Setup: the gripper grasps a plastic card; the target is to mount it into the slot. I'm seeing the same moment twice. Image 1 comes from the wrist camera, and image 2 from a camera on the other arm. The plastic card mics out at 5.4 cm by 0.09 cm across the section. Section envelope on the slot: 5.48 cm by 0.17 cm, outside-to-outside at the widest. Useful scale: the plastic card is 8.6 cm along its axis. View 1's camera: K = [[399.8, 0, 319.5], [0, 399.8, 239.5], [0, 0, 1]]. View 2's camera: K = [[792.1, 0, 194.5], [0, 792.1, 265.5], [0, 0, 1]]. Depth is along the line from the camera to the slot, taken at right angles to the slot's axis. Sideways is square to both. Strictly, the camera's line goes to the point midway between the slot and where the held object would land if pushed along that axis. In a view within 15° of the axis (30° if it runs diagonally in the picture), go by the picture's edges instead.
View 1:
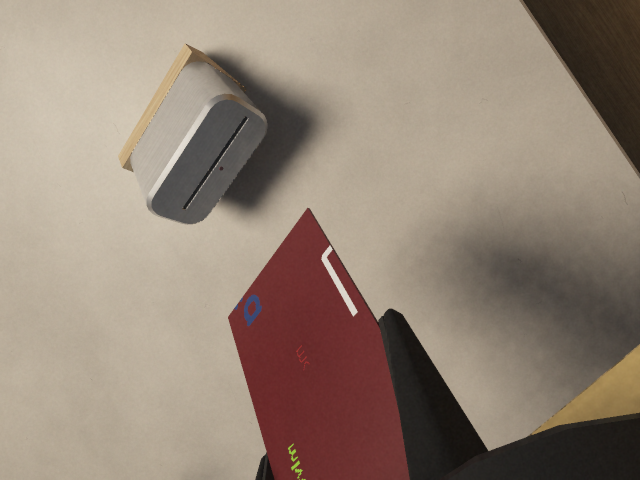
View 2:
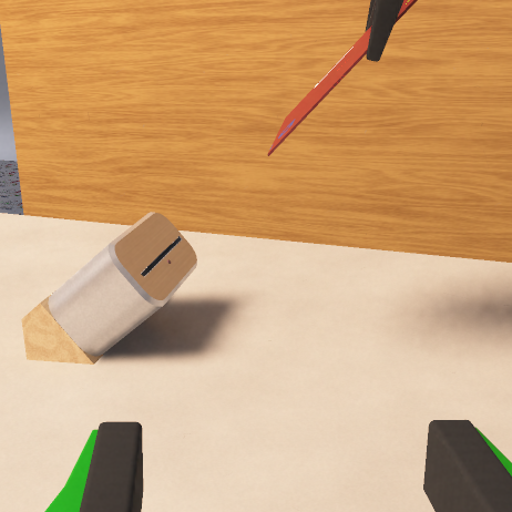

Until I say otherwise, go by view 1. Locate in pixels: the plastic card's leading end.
(265, 266)
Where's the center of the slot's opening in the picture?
(214, 165)
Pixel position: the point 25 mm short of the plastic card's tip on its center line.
(288, 322)
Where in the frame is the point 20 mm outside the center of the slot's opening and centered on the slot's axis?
(228, 188)
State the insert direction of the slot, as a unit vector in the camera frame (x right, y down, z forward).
[-0.48, -0.63, 0.60]
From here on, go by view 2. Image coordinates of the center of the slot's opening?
(162, 255)
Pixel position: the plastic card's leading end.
(277, 135)
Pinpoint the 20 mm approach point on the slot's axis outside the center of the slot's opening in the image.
(195, 228)
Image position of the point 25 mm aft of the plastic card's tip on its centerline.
(320, 89)
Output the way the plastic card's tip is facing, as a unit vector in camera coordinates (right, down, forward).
[-0.62, 0.63, 0.46]
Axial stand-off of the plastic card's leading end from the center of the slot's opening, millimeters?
73.0 mm
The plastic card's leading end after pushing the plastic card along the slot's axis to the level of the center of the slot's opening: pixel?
(152, 242)
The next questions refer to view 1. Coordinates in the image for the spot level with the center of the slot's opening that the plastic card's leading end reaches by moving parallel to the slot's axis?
(201, 158)
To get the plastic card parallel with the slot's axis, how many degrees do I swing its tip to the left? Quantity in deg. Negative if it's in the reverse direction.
+6
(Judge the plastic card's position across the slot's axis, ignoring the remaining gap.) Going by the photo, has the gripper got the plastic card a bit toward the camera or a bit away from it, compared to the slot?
A bit toward the camera, 6.3 mm.
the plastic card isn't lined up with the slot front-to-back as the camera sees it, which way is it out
forward, toward the camera
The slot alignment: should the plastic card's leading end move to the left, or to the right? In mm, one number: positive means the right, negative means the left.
+3.5
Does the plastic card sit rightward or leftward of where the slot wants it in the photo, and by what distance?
Leftward, 3.5 mm
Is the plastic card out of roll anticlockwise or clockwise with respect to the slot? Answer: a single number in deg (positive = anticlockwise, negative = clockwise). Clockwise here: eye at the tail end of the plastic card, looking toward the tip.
+6
